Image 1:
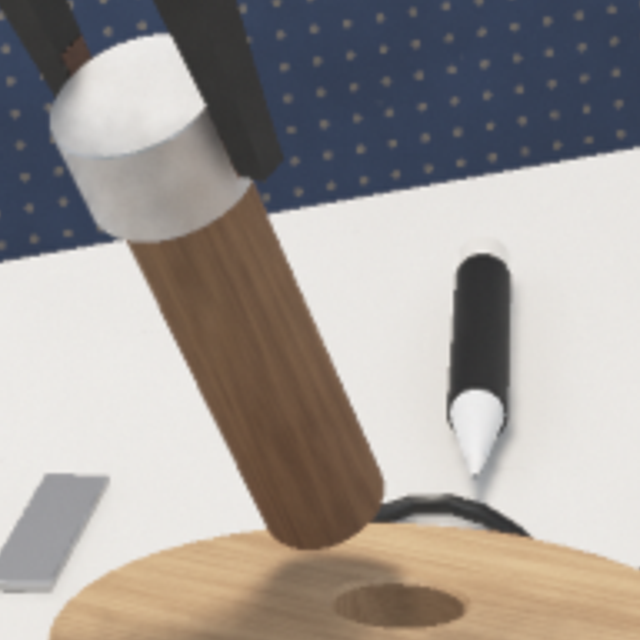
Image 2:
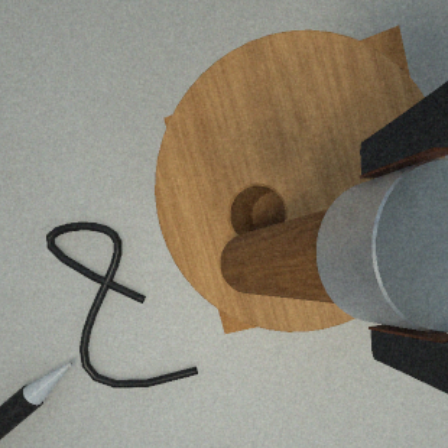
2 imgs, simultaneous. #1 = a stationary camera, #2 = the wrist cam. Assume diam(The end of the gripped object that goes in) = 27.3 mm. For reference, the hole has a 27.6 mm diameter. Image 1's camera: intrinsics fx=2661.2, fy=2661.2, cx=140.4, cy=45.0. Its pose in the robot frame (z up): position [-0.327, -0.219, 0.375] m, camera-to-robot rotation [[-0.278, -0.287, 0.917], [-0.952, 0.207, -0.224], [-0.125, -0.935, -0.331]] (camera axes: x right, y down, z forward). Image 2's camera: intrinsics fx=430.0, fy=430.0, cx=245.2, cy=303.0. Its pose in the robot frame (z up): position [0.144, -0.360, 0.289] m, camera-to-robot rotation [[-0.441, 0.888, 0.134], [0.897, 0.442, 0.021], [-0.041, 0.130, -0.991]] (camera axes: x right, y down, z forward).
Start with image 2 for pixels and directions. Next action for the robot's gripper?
Tilt the gripped object's tail end 33° left and 7° toward the bottom of the picture, pivoting on its leading end. Move the gripped object 21.9 mm toward the top of the picture. Then slide it straight in.
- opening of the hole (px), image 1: (398, 602)
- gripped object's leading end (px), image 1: (323, 499)
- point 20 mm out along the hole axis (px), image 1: (399, 509)
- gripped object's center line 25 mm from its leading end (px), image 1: (287, 421)
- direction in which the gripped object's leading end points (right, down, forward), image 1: [0.34, 0.74, 0.57]
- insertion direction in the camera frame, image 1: [0.01, 0.99, 0.15]
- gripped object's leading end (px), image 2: (248, 263)
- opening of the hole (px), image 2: (256, 215)
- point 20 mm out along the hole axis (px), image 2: (246, 214)
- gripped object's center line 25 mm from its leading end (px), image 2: (269, 261)
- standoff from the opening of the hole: 16.8 mm
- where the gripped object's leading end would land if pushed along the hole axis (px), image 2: (257, 260)
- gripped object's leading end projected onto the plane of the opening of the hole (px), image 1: (323, 574)
